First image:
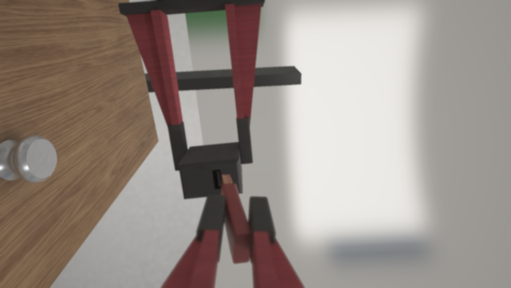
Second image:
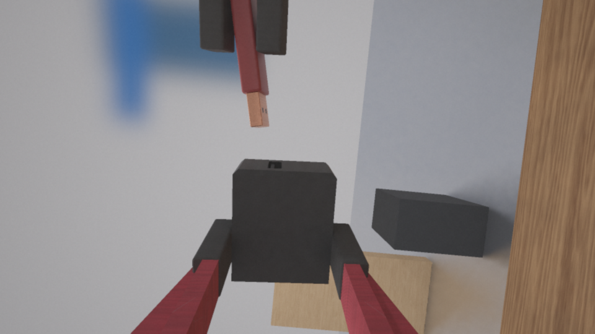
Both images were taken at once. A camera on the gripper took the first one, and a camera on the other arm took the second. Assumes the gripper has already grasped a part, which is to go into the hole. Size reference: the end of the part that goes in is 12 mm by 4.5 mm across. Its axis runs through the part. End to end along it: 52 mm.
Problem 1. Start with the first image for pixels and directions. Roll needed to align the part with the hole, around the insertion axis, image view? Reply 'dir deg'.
ccw 9

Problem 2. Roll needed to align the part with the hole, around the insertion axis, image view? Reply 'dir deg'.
ccw 9

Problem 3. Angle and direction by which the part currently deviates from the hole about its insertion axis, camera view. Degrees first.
9° clockwise

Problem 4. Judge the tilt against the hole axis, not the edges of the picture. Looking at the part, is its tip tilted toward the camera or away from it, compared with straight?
toward

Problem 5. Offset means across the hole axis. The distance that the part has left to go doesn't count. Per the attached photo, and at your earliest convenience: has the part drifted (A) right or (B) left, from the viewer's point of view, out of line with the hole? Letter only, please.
A

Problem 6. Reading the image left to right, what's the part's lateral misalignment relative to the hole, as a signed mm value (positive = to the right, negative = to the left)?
+5.0 mm

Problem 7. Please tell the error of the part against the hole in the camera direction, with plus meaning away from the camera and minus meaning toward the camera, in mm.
-3.9 mm

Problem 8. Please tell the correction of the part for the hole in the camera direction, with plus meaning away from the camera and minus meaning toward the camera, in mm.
+3.9 mm

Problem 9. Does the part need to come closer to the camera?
No.

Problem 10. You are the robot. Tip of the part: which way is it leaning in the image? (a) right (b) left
b

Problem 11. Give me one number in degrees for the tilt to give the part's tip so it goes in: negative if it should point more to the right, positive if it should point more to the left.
-11°

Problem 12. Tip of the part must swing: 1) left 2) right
2
